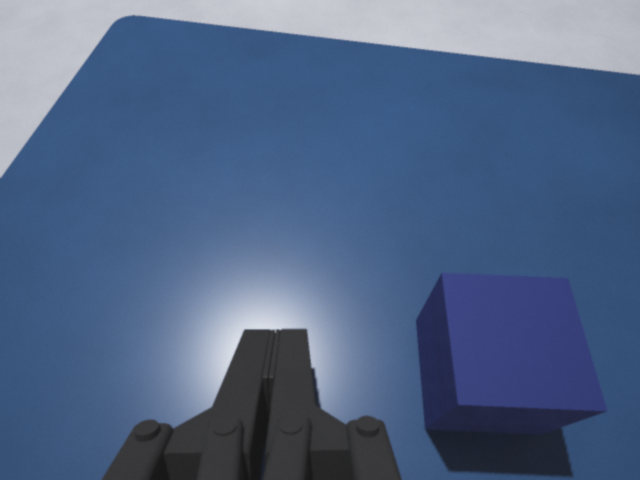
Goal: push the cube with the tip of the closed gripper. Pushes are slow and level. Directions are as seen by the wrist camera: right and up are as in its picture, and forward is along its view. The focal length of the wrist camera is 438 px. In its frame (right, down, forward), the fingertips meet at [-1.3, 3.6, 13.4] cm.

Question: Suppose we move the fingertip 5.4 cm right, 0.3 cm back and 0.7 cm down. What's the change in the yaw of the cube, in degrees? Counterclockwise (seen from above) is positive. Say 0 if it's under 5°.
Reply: 14

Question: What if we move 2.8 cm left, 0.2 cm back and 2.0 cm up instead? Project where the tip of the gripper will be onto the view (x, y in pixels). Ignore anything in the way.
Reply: [183, 295]

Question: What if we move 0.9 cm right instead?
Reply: [305, 358]

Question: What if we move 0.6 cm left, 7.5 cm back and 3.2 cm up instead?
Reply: [173, 271]

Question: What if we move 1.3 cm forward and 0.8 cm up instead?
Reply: [280, 324]

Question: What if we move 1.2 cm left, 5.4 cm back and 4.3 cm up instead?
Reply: [180, 204]

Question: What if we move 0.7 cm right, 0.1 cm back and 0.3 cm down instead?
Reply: [299, 370]
